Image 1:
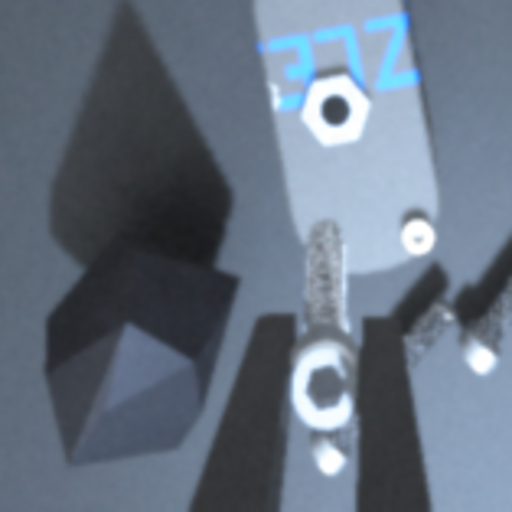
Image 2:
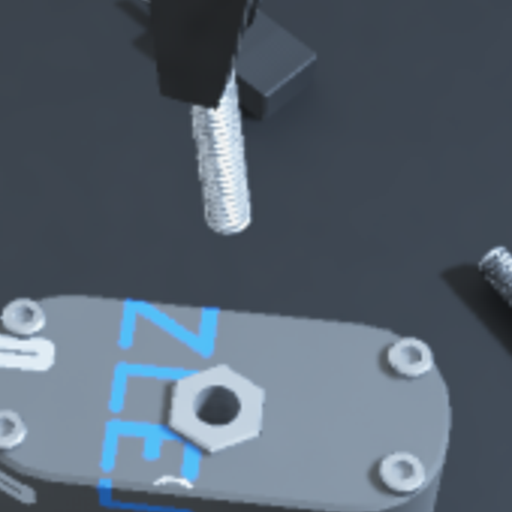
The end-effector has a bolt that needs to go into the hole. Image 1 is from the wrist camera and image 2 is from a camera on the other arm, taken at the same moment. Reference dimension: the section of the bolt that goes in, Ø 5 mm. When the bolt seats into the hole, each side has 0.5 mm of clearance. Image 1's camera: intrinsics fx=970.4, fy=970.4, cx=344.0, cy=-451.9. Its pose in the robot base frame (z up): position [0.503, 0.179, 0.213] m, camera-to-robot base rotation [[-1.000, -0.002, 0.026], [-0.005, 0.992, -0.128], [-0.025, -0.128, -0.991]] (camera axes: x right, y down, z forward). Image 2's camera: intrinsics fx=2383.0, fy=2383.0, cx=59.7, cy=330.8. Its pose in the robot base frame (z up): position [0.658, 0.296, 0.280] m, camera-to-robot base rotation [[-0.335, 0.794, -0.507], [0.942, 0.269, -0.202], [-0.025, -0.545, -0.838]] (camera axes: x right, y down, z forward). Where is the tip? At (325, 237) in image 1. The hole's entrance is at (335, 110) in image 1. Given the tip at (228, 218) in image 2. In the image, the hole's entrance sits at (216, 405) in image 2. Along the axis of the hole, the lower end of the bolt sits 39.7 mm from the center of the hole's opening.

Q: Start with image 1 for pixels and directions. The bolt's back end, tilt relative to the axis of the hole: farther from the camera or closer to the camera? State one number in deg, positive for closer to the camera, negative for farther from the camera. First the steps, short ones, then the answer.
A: If it were straight, the bolt would be seen about 28° from end-on
It's seen about 20° from end-on
Its back end leans 28 - 20 = 8° closer to the camera, so its tip points farther from the camera
=> 8
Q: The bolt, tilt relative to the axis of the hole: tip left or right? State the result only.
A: Left
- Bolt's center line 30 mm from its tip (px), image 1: (325, 354)
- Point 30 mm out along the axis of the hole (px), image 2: (224, 268)
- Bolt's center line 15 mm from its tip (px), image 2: (217, 126)
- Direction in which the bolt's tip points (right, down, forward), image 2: [0.13, 0.61, 0.78]
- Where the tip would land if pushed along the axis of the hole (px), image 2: (217, 405)
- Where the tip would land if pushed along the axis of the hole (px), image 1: (335, 110)
